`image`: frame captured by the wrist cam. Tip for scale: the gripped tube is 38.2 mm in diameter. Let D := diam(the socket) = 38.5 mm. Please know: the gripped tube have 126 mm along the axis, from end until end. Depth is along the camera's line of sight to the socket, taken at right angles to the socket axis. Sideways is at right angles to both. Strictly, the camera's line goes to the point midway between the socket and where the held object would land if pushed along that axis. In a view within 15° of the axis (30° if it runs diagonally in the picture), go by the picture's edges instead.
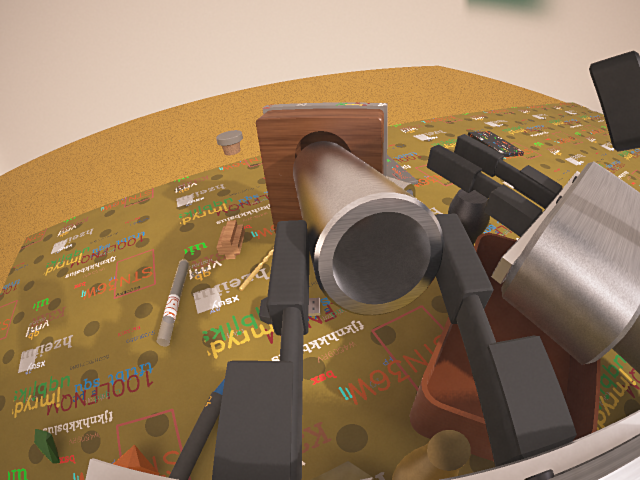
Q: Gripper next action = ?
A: Tilt the gripped tube's rear end 11° left and 22° to the far side, pivoting on its tip. Shift the gripped tube 4 mm left and 1 mm to the near side. Then slide it straight in.
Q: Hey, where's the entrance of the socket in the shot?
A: [323, 158]
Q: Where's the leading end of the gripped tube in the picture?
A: [323, 171]
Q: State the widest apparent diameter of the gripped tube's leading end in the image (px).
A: 61 px
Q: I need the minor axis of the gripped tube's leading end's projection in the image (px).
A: 58 px
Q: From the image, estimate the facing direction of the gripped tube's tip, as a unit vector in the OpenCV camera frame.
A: [-0.14, -0.38, 0.91]
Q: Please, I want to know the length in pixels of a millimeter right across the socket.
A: 1.5
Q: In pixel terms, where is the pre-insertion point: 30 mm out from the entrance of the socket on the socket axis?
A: [312, 179]
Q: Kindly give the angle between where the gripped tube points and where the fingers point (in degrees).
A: 19°
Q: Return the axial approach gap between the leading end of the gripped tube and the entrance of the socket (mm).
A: 13 mm
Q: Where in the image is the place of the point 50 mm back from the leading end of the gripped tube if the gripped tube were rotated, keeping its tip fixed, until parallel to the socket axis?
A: [302, 214]
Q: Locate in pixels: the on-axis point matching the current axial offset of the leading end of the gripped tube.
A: [318, 166]
